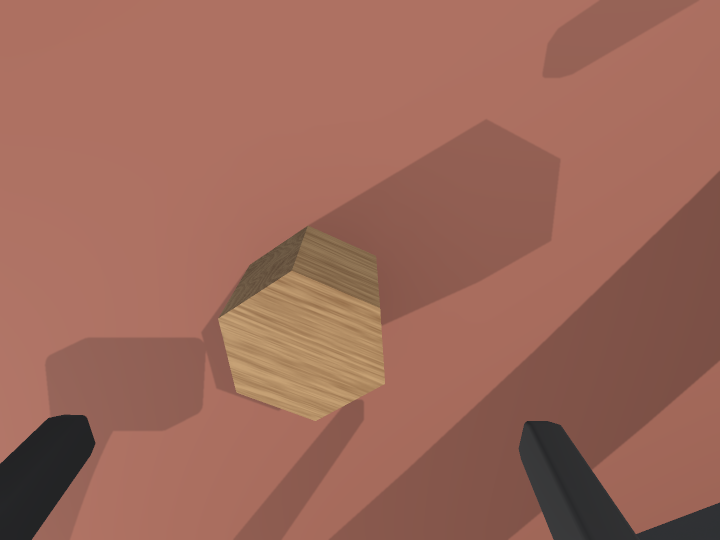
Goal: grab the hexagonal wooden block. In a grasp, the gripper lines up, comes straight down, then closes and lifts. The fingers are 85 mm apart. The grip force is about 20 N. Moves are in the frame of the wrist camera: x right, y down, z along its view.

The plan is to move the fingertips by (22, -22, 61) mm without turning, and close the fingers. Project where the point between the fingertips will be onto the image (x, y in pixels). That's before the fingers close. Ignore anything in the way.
(392, 299)

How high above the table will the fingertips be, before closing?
6 mm

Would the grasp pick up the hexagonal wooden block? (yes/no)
no

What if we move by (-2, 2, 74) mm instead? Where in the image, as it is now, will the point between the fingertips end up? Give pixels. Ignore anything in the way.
(325, 363)

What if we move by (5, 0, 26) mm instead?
(339, 394)

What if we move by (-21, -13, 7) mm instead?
(212, 362)
